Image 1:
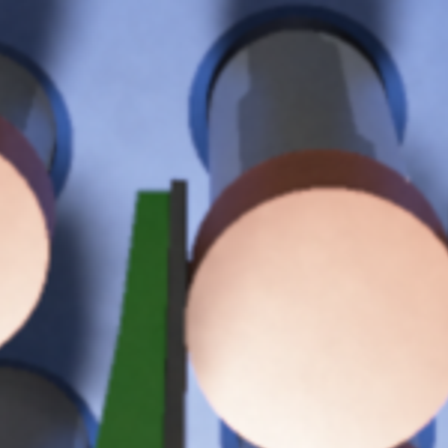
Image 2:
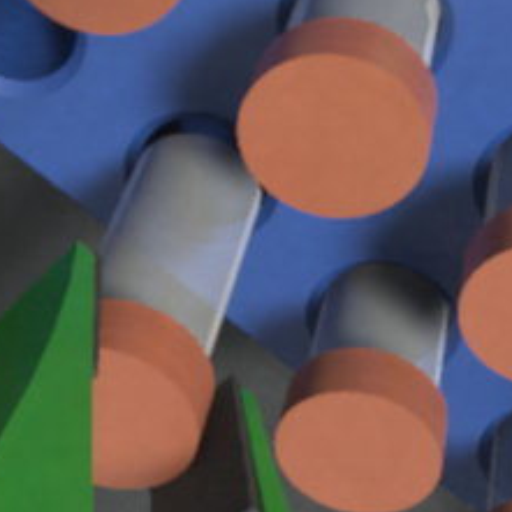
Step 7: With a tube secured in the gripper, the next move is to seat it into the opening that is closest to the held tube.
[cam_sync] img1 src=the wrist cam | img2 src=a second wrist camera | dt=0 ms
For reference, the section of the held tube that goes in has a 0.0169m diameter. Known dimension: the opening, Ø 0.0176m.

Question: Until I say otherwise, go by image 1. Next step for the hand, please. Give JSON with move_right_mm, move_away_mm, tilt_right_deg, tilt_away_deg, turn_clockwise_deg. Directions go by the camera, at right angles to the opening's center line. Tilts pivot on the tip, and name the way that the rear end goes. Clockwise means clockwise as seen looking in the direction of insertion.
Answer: {"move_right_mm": 0.0, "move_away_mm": 0.1, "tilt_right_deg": 0, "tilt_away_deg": 0, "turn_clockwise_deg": 0}
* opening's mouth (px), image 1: [297, 111]
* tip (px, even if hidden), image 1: [298, 114]
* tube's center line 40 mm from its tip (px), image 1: [322, 292]
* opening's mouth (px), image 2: [200, 179]
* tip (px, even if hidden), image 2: [198, 184]
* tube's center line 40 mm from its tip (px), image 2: [119, 385]
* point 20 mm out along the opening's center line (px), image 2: [164, 270]
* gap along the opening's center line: 0.0011 m
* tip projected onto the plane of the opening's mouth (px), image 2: [200, 180]
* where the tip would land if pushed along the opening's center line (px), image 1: [297, 110]
